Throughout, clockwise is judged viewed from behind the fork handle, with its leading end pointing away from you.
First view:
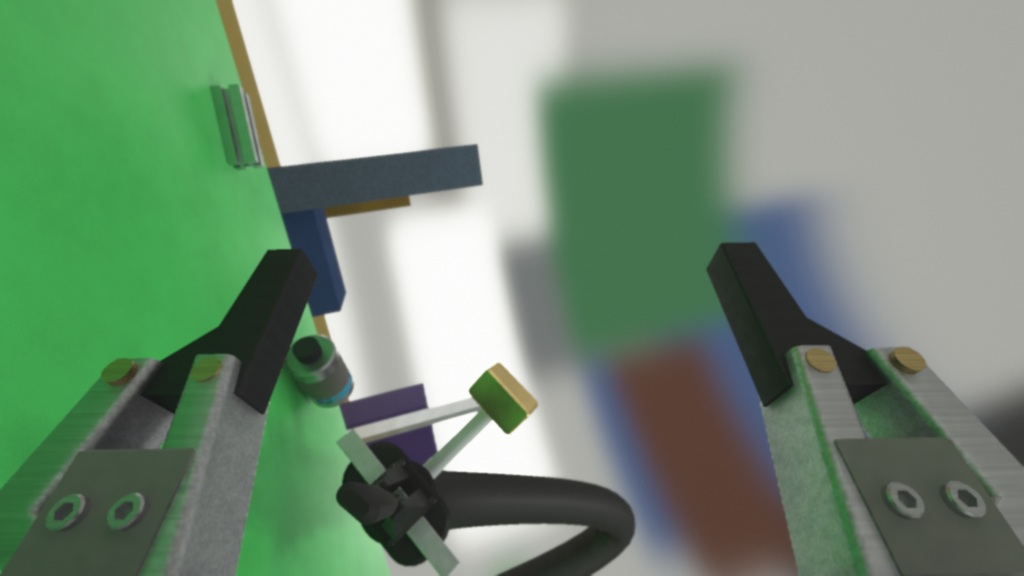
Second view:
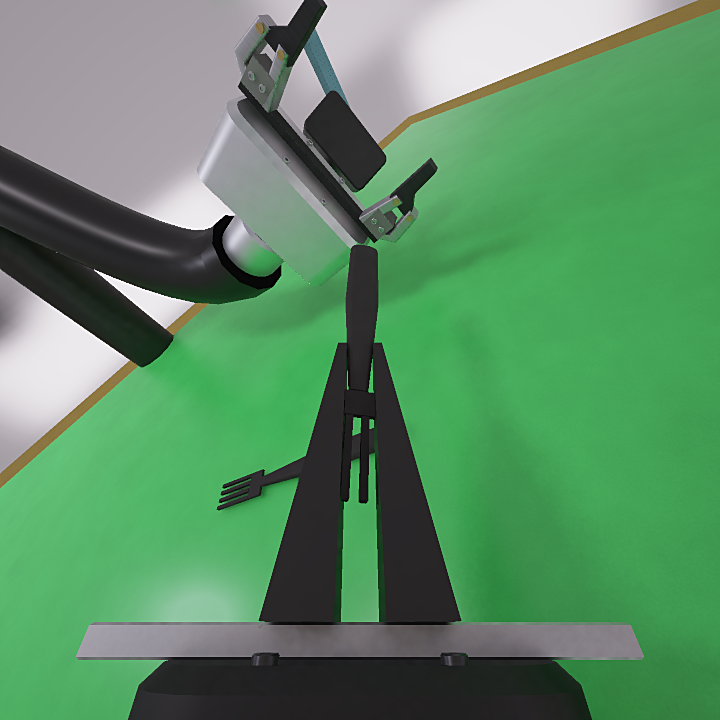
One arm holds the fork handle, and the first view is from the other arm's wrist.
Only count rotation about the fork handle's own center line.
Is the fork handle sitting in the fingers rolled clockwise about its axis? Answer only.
Yes

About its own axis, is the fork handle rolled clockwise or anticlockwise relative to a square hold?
Clockwise

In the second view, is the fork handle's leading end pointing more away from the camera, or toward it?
Away
